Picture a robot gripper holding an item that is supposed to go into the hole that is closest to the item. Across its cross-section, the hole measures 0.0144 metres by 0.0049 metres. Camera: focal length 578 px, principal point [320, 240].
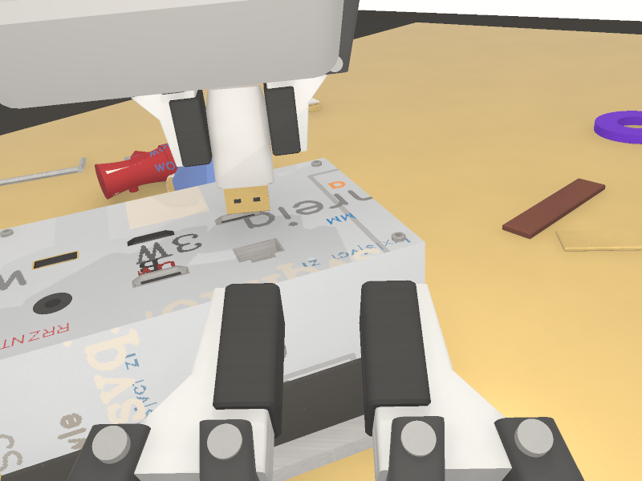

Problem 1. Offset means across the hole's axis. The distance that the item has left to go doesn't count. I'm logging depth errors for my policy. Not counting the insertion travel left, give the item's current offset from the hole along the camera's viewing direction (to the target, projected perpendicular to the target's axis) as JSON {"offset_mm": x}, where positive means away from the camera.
{"offset_mm": -1.5}
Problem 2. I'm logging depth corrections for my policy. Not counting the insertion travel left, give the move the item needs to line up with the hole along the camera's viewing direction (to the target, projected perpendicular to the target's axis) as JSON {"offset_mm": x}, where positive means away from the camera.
{"offset_mm": 1.5}
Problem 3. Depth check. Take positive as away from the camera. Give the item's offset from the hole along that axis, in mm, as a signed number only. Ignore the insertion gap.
-1.5
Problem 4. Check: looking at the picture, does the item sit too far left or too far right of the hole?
Too far right
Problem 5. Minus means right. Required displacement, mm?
3.8 mm
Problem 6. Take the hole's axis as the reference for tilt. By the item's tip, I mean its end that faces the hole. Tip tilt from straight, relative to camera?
7° toward the camera.
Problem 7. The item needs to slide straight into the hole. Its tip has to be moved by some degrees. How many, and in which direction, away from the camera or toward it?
7 degrees, away from the camera.
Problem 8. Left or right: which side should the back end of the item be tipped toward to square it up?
Left
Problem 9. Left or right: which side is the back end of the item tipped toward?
Right
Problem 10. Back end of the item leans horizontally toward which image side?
Right
